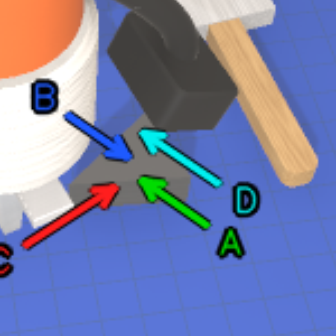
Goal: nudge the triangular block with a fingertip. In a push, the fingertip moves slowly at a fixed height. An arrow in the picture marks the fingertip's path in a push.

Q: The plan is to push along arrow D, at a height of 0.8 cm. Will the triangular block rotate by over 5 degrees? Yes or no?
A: Yes
